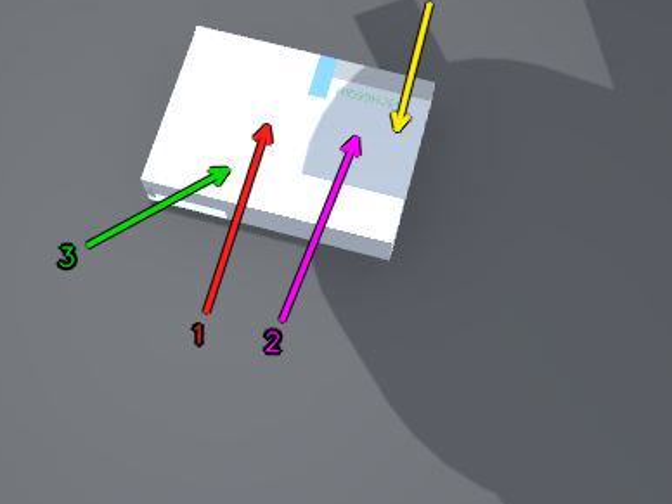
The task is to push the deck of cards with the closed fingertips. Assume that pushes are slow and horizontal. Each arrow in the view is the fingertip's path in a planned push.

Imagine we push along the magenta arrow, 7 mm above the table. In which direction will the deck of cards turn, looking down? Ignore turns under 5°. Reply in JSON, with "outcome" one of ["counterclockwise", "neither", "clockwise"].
{"outcome": "counterclockwise"}
